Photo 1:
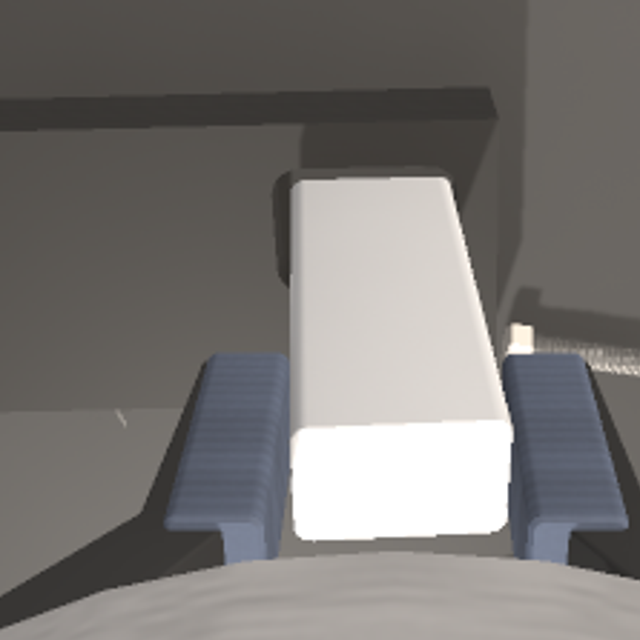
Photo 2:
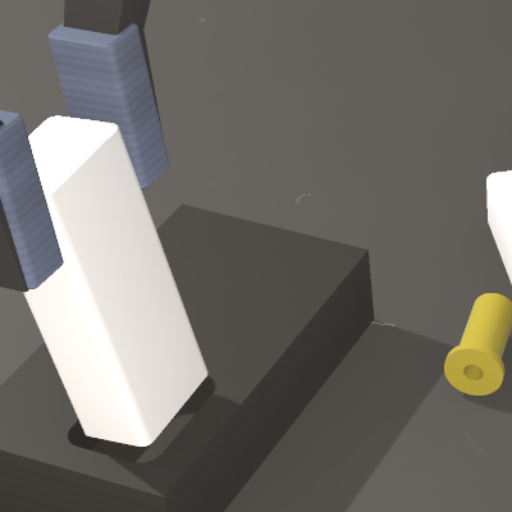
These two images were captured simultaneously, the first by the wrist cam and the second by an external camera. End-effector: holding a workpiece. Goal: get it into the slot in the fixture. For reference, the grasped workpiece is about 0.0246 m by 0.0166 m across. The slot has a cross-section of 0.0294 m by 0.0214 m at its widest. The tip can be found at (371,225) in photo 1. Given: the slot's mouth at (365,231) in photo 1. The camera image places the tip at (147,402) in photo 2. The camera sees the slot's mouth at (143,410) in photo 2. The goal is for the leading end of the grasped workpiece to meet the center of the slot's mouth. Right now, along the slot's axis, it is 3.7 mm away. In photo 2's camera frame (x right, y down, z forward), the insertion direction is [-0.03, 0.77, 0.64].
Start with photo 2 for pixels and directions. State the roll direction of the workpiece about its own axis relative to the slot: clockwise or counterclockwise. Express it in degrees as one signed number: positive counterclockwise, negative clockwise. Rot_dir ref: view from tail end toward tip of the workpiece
-1.4

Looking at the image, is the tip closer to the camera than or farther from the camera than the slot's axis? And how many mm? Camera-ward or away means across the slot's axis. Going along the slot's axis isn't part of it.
Closer, 2 mm

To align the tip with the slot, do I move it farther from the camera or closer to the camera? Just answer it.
Farther

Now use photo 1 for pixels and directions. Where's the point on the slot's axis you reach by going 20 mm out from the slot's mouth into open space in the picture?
(362,279)

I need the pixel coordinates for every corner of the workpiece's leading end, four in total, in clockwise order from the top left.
(290,180), (450,175), (447,268), (295,273)

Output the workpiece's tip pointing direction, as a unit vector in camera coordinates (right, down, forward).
[-0.07, -0.54, 0.84]

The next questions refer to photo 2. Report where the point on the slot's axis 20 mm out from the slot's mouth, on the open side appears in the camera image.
(128,335)

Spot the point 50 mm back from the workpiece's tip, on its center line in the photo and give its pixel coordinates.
(69,207)

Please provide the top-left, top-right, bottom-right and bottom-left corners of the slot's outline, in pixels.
(136,356), (224,380), (150,467), (58,441)

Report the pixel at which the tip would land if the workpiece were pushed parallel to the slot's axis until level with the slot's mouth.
(150,415)

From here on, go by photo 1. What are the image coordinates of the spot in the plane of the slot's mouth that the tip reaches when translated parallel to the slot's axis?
(371,217)

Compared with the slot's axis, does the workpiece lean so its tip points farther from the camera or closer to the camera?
Closer

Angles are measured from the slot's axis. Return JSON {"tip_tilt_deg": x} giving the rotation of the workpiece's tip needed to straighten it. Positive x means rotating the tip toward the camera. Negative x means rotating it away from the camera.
{"tip_tilt_deg": -7.1}
